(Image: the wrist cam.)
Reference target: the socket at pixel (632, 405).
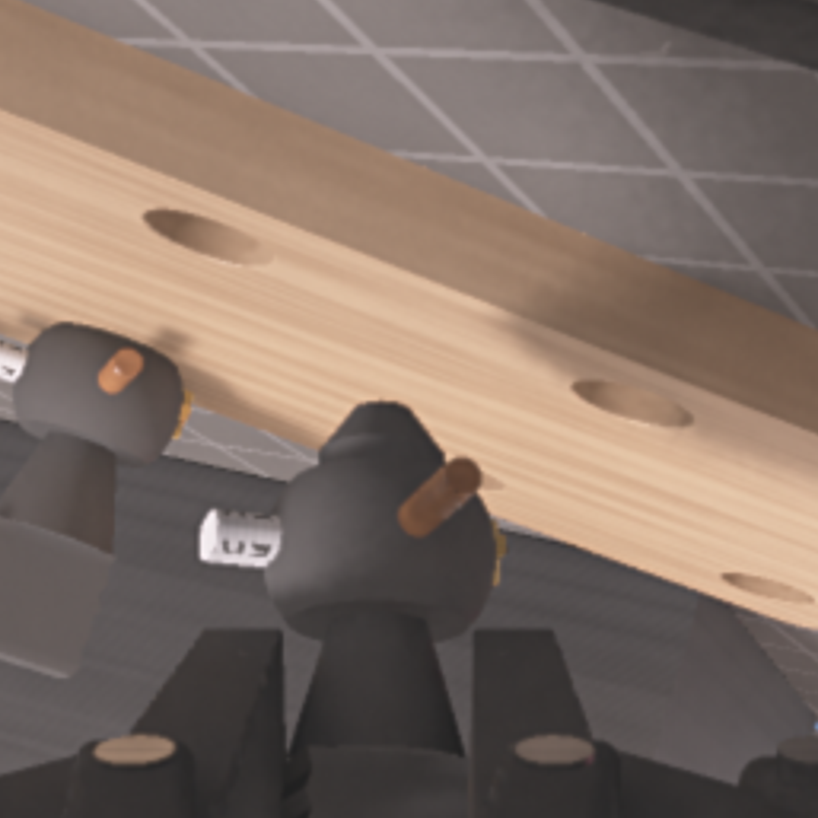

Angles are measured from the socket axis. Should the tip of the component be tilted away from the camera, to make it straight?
No
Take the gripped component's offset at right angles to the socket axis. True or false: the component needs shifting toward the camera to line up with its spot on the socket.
False
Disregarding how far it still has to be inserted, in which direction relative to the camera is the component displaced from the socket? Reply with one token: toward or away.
toward
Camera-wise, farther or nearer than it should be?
Nearer
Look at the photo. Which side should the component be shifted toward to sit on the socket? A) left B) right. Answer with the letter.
B
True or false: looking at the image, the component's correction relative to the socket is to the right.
True
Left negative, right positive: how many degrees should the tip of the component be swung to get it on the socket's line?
16°
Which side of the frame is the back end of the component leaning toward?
Right
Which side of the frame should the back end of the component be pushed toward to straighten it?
Left
